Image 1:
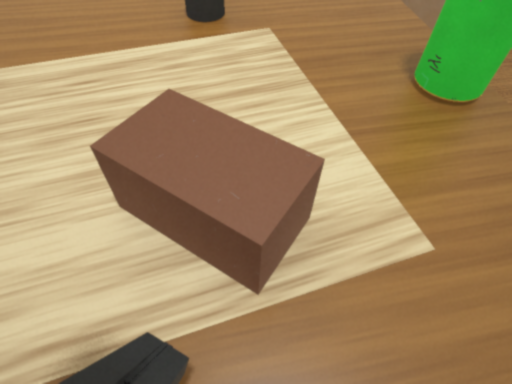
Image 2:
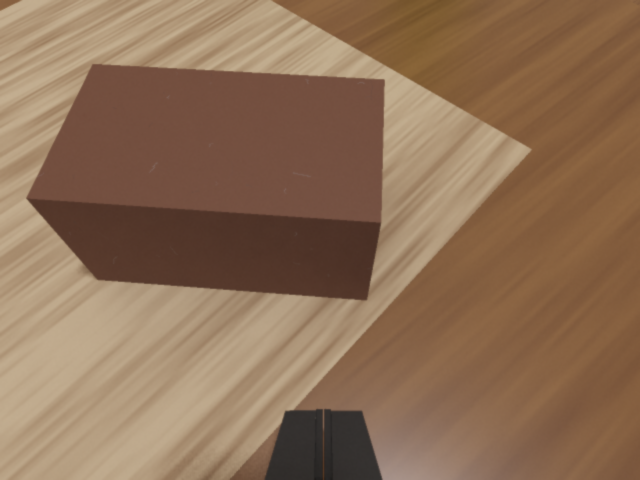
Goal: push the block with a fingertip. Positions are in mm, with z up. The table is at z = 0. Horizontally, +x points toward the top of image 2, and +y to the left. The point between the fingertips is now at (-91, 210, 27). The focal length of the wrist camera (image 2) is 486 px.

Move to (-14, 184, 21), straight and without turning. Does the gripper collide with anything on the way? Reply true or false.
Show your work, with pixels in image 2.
Path of the gripper's tip: (323, 420) to (401, 188)
Height above the table: 27 mm to 21 mm
After 46 mm, a finger hits the block at (371, 262).
Answer: true
